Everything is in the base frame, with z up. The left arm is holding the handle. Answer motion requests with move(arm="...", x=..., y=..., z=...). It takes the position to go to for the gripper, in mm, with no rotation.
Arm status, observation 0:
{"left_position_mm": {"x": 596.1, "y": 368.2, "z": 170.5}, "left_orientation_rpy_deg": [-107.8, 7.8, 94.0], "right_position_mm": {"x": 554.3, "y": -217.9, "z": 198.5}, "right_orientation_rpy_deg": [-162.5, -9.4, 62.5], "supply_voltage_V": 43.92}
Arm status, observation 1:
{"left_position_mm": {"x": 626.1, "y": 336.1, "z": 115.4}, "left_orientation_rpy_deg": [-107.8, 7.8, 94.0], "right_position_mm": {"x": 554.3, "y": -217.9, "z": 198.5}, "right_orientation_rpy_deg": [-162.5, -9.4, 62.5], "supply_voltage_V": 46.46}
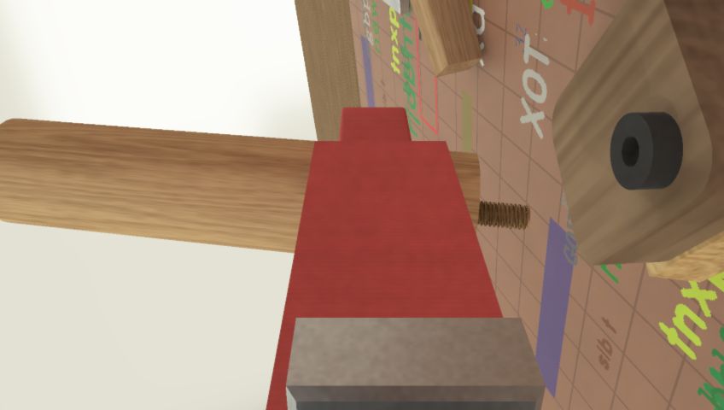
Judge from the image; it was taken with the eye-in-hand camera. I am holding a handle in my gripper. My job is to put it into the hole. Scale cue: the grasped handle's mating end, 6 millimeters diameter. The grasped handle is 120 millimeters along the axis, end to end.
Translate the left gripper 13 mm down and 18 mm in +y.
move(arm="left", x=626.1, y=354.1, z=102.4)
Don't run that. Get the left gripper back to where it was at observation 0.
move(arm="left", x=596.1, y=368.2, z=170.5)
